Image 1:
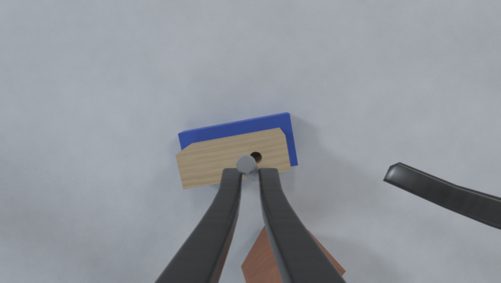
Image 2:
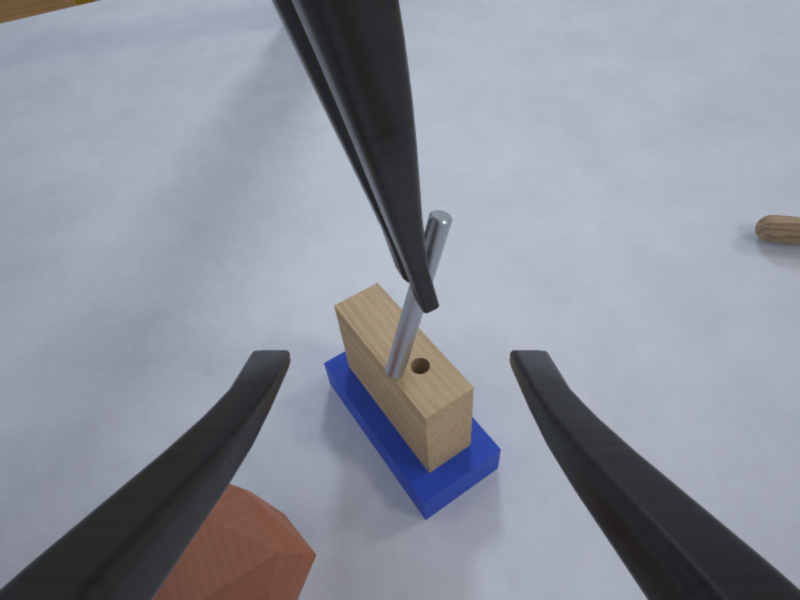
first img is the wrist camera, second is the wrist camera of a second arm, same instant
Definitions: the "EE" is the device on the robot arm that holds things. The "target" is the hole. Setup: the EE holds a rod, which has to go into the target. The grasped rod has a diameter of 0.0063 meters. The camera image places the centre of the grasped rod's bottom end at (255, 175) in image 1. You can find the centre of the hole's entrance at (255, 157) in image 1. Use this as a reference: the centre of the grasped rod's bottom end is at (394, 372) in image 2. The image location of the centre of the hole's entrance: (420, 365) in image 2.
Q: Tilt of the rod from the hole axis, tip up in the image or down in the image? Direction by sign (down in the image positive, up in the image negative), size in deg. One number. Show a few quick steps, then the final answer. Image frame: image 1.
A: Tip at (255, 175)
50 mm back along its center line: (248, 167)
If it were straight, that would be at (254, 213)
The difference has a component of 44.2 px up in the image
At about 2.76 px/mm, that's 44.2 / 2.76 = 16.0 mm
Its tail end leans asin(16.0 / 50) = 19° that way, so its tip points down in the image
Final answer: 19
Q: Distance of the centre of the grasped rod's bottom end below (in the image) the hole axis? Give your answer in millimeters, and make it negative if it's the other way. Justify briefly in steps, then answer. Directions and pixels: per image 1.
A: Tip at (255, 175), hole at (255, 157)
Gap along the axis ≈ 1.6 mm
Pushed straight in, it lands at (255, 174)
Its miss has a component of 17.0 px down in the image
Scale that way ≈ 1.87 px/mm
Offset = 17.0 / 1.87 = 9.1 mm
Final answer: 9.1
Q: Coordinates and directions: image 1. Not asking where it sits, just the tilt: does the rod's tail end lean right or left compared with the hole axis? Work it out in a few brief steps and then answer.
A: Tip at (255, 175)
50 mm back along its center line: (248, 167)
If it were straight, that would be at (254, 213)
The difference has a component of 5.9 px left
At about 2.87 px/mm, that's 5.9 / 2.87 = 2.1 mm
Its tail end leans asin(2.1 / 50) = 2° that way, so its tip points right
Final answer: left
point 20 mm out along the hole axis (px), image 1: (255, 166)
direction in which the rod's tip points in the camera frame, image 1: [0.06, 0.18, 0.98]
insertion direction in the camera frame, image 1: [0.02, -0.15, 0.99]
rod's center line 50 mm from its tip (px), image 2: (432, 246)
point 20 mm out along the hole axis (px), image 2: (417, 328)
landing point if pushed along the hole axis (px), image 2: (394, 375)
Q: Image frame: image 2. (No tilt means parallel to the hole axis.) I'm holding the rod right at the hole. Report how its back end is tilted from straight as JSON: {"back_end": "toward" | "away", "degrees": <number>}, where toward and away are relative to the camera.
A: {"back_end": "away", "degrees": 9}
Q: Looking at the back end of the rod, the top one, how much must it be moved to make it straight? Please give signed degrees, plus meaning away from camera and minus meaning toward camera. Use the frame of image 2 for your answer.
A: -9°
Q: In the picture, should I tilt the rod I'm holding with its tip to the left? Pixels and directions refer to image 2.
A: No
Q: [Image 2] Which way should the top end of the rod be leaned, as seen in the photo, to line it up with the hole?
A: Left
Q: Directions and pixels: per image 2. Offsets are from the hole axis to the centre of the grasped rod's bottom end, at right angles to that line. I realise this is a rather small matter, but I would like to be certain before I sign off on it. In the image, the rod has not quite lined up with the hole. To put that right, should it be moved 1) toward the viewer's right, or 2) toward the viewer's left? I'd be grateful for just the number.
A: 1
